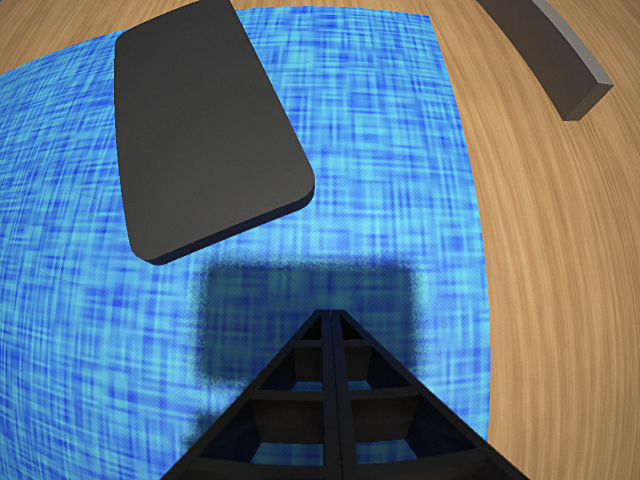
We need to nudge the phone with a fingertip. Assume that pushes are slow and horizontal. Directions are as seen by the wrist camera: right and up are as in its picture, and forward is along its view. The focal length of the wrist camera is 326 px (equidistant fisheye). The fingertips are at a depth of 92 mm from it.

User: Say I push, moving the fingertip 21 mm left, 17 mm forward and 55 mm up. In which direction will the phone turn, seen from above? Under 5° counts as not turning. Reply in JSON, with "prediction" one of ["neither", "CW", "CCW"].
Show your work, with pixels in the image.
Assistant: The push goes from (329, 321) to (267, 149).
In the image, it goes mostly up.
The center of mass is at (186, 90).
The push's line passes right of the center of mass.
Pushing up, right of the center of mass, turns it counterclockwise.
Answer: {"prediction": "CCW"}
